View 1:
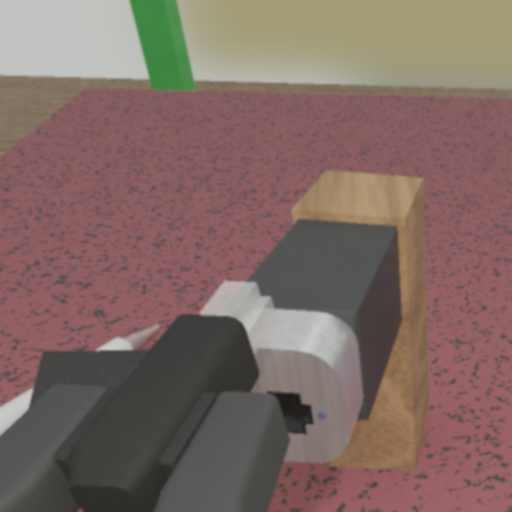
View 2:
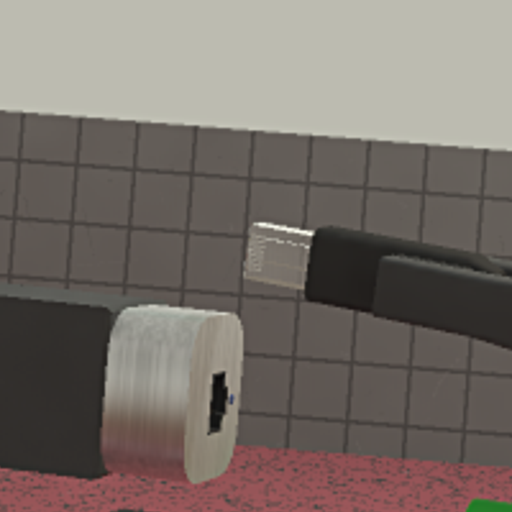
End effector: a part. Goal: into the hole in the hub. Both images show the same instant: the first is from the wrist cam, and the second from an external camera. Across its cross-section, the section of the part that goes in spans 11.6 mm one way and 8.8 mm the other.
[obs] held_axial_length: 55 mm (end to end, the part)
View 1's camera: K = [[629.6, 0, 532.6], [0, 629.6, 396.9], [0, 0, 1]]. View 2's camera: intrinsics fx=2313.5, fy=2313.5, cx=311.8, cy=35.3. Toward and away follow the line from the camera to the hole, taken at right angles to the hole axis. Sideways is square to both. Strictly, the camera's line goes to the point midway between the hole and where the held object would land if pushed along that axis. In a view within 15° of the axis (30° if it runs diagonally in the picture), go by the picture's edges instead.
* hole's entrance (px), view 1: (287, 413)
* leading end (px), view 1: (248, 305)
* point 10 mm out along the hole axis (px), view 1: (274, 438)
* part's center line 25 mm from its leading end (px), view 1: (197, 379)
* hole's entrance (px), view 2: (216, 402)
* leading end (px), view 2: (252, 250)
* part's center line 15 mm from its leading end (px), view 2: (317, 262)
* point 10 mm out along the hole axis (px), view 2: (260, 407)
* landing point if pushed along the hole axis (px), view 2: (226, 247)
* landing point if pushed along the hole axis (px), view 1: (257, 292)

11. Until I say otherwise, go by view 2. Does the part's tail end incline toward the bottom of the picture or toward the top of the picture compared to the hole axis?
down

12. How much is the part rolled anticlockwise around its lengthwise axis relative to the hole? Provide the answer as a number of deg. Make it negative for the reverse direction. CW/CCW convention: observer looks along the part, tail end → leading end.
+2
